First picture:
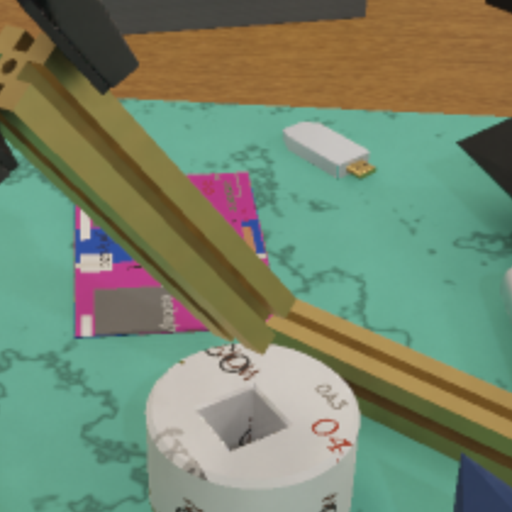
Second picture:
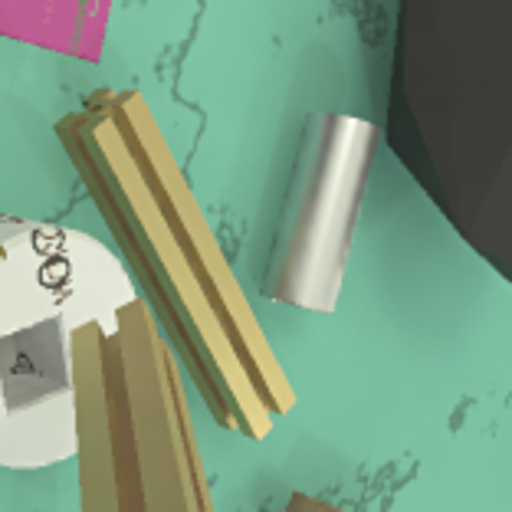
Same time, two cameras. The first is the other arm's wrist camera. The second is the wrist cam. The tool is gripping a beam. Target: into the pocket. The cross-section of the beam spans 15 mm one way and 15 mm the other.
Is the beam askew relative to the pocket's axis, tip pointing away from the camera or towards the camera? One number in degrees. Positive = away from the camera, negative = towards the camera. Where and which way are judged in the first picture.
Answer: 23

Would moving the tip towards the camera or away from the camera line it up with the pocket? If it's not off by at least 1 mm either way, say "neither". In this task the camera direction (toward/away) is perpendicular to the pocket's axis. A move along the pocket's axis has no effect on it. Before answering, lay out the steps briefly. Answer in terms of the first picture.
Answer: The first picture: tip at (255, 317), pocket at (242, 416)
The second picture: tip at (123, 346), pocket at (34, 364)
Let g be the gap along the axis, d the offset away from the first picture's camera, and s the offset to the right in the first picture
s ≈ 2.3 mm
In the first picture it looks 22.4 mm out along the axis: 0.74 g + 0.68 d = 22.4
In the second picture it looks -9.2 mm across the axis (down is positive): -1.0 d - 0.08 s = -9.2
Solving: g = 22.0 mm, d = 9.0 mm
Final answer: Towards

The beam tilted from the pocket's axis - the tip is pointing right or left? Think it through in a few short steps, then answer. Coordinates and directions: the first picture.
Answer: Tip at (255, 317)
50 mm back along its center line: (141, 202)
If it were straight, that would be at (261, 120)
The difference has a component of 115.0 px left
At about 5.05 px/mm, that's 115.0 / 5.05 = 22.8 mm
Its tail end leans asin(22.8 / 50) = 27° that way, so its tip points right
Final answer: Right

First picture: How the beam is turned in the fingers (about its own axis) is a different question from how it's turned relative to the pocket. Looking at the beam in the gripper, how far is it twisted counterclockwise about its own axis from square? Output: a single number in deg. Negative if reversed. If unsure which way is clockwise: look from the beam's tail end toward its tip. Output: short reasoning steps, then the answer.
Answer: Across its tip, its midline runs from (238, 345) to (271, 289)
Square in the fingers, that would run from (229, 337) to (281, 296)
So it's rolled about 27° counterclockwise
Final answer: 27

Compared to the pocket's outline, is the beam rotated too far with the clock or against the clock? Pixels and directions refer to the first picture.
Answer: against
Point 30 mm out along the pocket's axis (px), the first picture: (244, 313)
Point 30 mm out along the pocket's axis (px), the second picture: (125, 400)
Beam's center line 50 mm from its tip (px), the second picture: (144, 476)
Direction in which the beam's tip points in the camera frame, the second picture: [0.01, -0.32, 0.95]
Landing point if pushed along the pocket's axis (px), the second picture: (56, 323)
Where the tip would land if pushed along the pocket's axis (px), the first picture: (252, 390)
